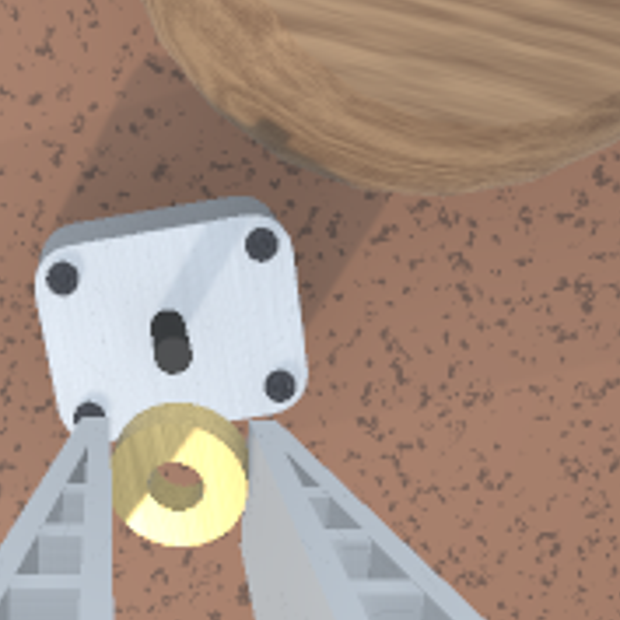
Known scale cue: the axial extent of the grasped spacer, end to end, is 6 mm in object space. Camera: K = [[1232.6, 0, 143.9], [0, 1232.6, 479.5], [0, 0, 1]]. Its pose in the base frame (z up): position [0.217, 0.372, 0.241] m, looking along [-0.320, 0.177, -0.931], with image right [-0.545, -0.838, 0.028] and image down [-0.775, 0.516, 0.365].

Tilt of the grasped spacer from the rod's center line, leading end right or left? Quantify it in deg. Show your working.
Leading end at [182, 462]
10 mm back along its center line: [171, 504]
If it were straight, that would be at [187, 492]
The difference has a component of 18.3 px left
At about 8.51 px/mm, that's 18.3 / 8.51 = 2.2 mm
Its tail end leans asin(2.2 / 10) = 13° that way, so its leading end points right
So: right, 13°

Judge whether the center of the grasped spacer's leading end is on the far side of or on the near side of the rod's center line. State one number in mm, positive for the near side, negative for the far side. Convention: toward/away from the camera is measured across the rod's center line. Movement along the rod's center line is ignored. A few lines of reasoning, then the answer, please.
Leading end at [182, 462], rod at [173, 356]
Gap along the axis ≈ 54.9 mm
Pushed straight on, it lands at [163, 346]
Its miss has a component of 11.3 px to the near side
Scale that way ≈ 5.81 px/mm
Offset = 11.3 / 5.81 = 1.9 mm
So: 1.9

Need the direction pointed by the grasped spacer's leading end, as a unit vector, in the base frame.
[0.04, -0.25, -0.97]

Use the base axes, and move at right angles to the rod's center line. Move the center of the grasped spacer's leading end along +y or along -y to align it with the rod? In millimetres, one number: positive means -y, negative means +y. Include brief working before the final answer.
Move right ≈ 1.3 mm, along [-0.39, -0.92, 0.00]
Move to the far side ≈ 1.9 mm, along [-0.92, 0.39, 0.00]
y: 1.3 × -0.92 + 1.9 × 0.39 = -0.5 mm
So: 0.5

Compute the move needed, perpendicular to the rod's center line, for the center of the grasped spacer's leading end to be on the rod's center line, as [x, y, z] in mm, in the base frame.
[-2.3, -0.4, 0.0]

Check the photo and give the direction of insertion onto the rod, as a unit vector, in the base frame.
[0.00, 0.00, -1.00]

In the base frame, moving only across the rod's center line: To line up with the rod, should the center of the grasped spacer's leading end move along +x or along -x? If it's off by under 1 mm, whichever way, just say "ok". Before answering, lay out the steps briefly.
Move right ≈ 1.3 mm, along [-0.39, -0.92, 0.00]
Move to the far side ≈ 1.9 mm, along [-0.92, 0.39, 0.00]
x: 1.3 × -0.39 + 1.9 × -0.92 = -2.3 mm
So: -x

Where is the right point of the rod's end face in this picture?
[192, 352]

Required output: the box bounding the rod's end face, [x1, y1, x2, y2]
[154, 337, 192, 374]

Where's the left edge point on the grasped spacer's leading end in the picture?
[116, 466]

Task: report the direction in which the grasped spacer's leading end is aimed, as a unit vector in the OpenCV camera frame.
[0.16, -0.51, 0.84]
